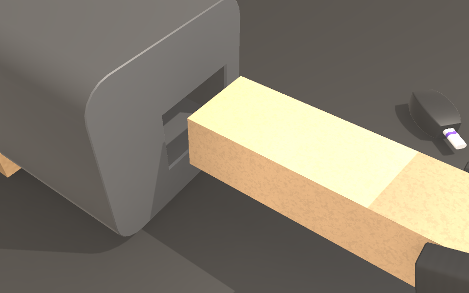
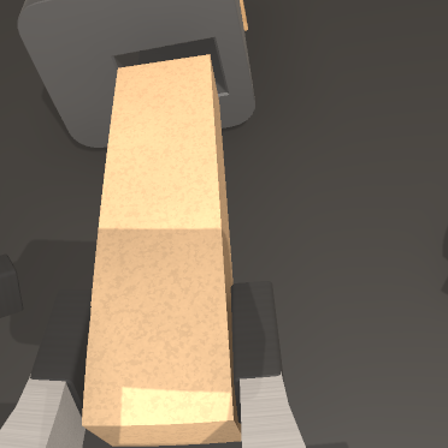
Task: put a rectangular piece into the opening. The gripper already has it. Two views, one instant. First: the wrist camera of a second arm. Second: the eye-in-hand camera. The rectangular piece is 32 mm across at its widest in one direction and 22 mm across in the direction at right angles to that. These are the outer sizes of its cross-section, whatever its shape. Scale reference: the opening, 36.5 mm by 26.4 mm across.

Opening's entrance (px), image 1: (198, 116)
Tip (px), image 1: (215, 119)
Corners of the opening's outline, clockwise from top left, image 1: (163, 116), (225, 66), (225, 116), (170, 167)
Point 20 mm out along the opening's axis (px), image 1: (240, 137)
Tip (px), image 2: (169, 85)
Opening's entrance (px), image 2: (171, 76)
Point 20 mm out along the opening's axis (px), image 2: (171, 114)
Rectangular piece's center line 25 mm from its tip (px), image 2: (168, 136)
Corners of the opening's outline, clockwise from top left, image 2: (113, 57), (213, 38), (226, 93), (134, 109)
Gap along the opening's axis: 8 mm
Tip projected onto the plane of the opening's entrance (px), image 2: (170, 69)
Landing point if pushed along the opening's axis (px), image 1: (197, 110)
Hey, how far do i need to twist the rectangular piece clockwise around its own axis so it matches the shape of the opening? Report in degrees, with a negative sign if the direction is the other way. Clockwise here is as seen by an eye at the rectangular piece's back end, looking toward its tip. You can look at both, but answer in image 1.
-2
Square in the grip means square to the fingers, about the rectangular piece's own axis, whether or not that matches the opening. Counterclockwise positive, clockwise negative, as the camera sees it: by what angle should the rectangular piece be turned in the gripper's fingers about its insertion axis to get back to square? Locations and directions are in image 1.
-4°
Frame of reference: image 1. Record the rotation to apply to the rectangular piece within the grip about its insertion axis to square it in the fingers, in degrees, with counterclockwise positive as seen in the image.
-4°
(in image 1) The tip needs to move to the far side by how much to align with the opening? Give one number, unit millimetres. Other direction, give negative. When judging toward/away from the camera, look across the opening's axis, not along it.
+2
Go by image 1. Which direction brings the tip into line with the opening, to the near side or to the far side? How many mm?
2 mm to the far side
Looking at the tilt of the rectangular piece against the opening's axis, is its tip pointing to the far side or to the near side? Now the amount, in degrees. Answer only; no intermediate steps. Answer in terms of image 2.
0°
